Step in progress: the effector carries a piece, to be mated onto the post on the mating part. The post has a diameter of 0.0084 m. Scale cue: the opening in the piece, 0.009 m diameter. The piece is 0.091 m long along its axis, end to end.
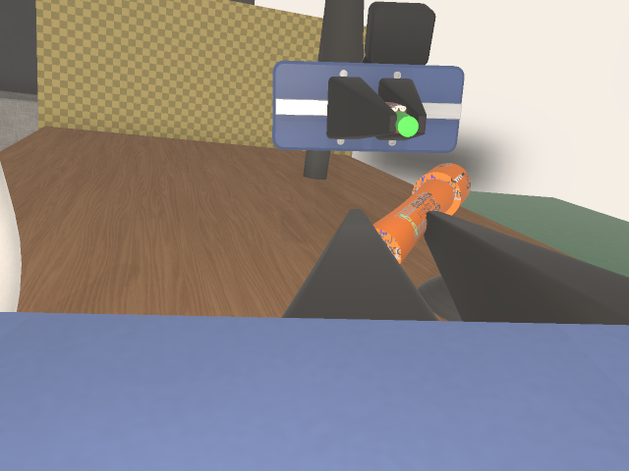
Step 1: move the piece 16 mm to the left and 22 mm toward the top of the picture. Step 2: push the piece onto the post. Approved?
Not yet. Swing the piece's tail end 22° to the right, pivoting on its leading end. Then make that move, and push it straight on.
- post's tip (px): (408, 126)
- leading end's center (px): (448, 184)
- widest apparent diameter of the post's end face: 21 px
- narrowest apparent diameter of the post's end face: 20 px
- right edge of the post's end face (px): (418, 126)
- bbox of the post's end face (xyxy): [398, 116, 418, 136]
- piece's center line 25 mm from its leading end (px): (434, 197)
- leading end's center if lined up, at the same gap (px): (412, 129)
